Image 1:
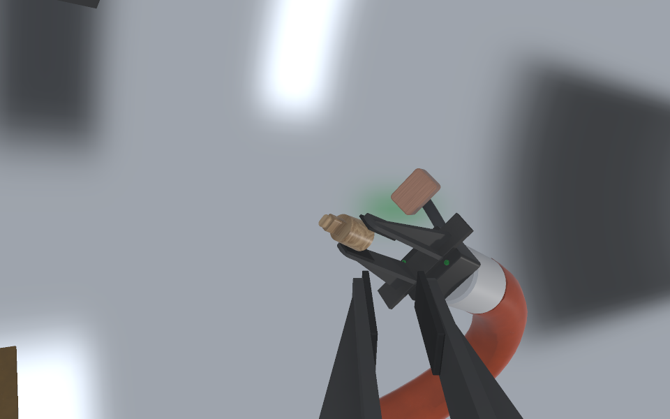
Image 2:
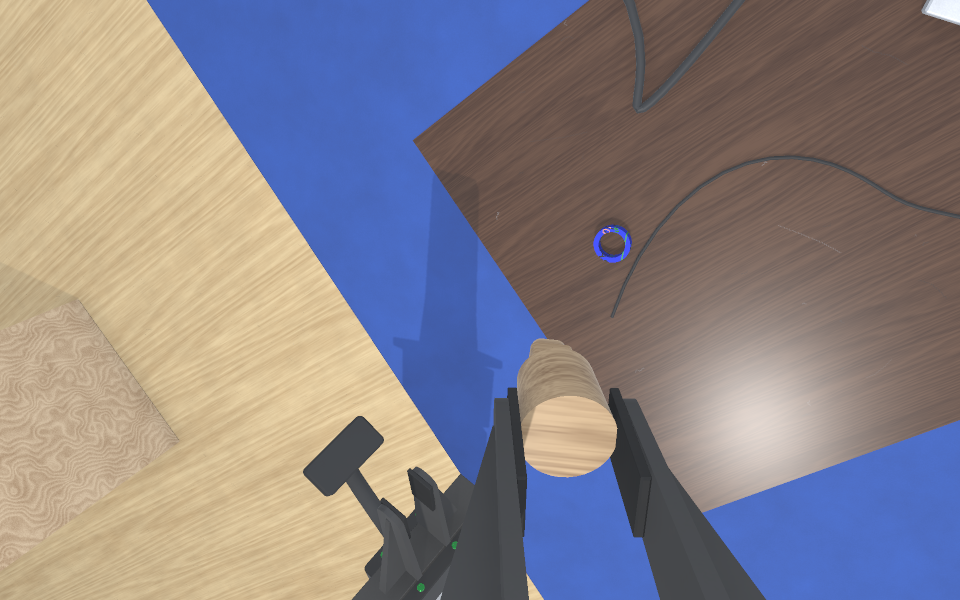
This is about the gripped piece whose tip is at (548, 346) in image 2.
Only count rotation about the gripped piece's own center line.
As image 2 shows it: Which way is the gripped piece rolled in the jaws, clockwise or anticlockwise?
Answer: clockwise

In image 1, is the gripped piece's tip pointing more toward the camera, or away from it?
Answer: toward
